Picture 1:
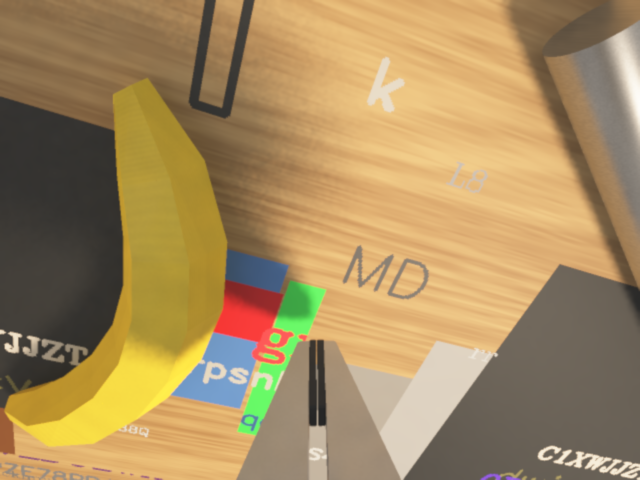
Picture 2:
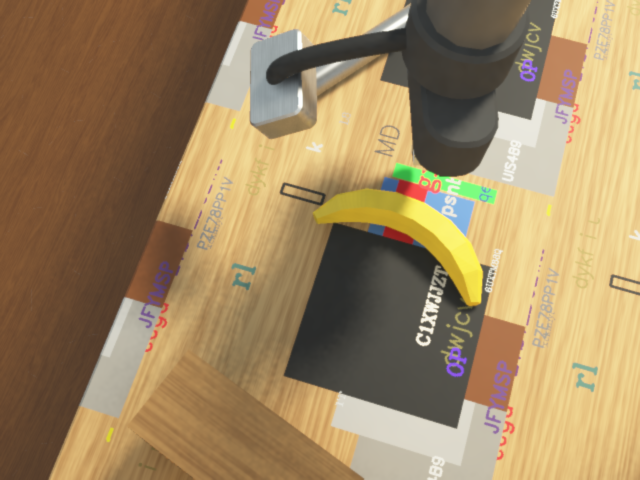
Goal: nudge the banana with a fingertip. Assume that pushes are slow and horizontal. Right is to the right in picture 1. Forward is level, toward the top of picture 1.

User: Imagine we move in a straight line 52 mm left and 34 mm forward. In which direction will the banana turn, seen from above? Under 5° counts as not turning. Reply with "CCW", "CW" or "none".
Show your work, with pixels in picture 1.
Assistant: The push goes from [316, 348] to [136, 263].
In picture 1, it goes mostly left.
The center of mass is at [134, 330].
The push's line passes above the center of mass.
Pushing left, above the center of mass, turns it counterclockwise.
Answer: CCW

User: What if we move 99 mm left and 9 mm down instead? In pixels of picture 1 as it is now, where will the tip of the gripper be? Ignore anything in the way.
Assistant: [32, 333]
